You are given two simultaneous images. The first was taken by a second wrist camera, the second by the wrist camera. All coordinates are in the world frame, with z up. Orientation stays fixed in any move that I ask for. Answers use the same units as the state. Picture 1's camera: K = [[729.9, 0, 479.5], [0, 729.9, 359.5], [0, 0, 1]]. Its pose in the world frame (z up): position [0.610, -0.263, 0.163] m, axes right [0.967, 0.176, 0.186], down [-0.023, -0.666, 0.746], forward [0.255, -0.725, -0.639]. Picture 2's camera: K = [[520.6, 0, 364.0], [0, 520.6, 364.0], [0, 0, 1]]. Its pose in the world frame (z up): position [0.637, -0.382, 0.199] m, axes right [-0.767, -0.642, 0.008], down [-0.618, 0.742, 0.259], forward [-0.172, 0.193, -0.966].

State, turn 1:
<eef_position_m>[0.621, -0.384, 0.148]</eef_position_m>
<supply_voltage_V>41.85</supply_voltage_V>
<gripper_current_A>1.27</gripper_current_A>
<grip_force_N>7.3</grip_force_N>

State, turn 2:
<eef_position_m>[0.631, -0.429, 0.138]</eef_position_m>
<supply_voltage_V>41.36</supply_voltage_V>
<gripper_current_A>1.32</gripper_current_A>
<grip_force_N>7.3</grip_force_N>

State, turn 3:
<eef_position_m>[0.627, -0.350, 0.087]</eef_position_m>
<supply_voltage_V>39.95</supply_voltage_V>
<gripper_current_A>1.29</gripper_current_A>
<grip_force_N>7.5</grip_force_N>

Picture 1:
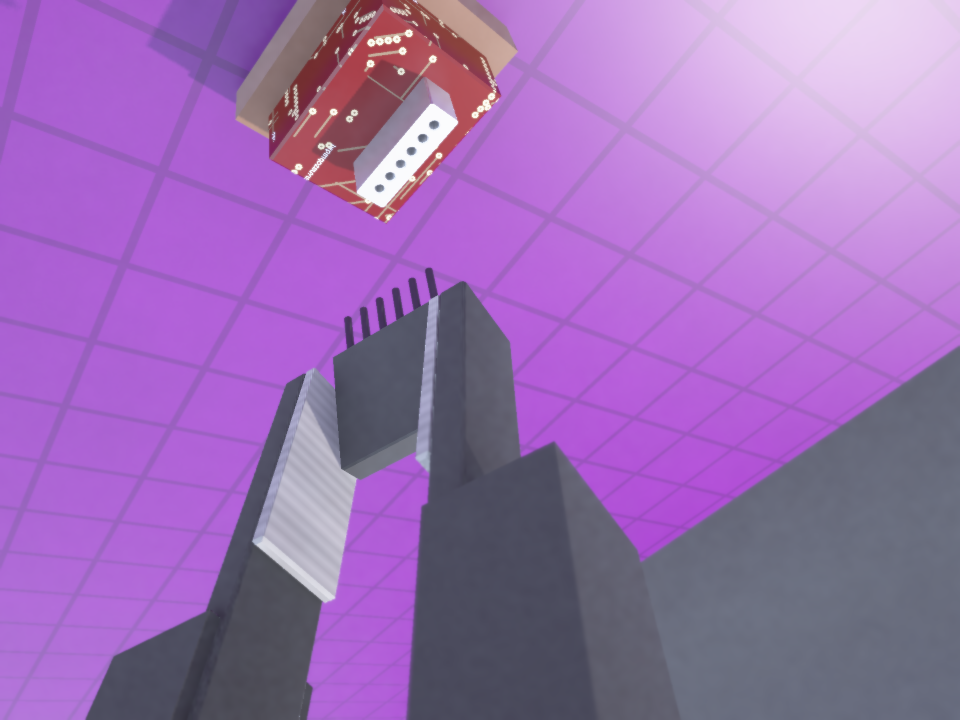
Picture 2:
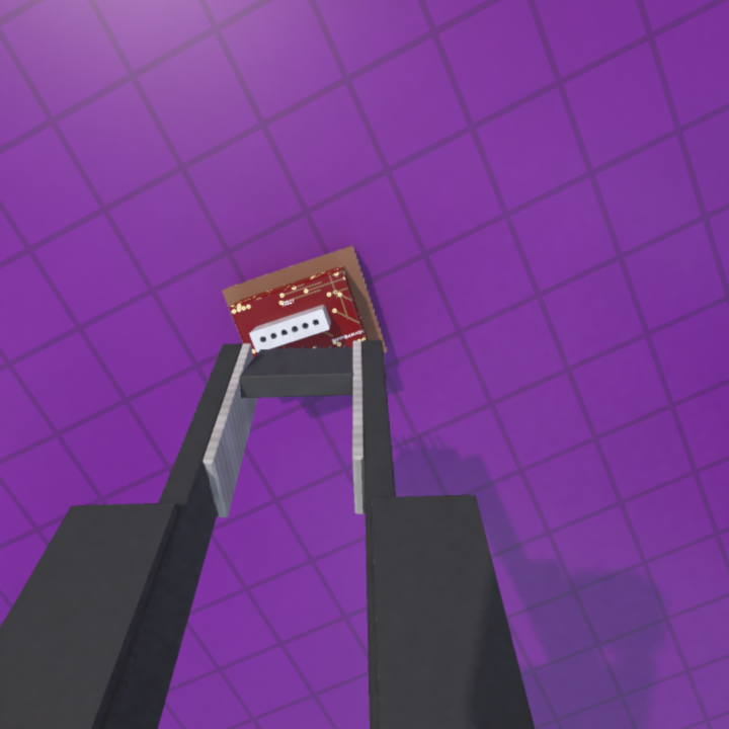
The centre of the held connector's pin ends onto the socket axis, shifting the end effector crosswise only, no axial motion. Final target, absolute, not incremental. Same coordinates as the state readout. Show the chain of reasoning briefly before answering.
Now at [0.627, -0.350, 0.087]
Move by [0.006, 0.008, 0.000]
x: 0.627 + 0.006 = 0.633
y: -0.350 + 0.008 = -0.342
z: 0.087 + 0.000 = 0.087
=> [0.633, -0.342, 0.087]
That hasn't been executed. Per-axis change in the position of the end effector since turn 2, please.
[-0.004, 0.079, -0.051]
